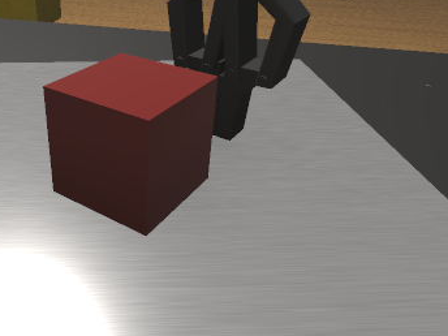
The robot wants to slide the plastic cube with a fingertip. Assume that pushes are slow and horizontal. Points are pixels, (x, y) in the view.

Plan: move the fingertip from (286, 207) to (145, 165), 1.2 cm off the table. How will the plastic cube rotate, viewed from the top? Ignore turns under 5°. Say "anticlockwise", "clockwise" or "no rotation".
no rotation
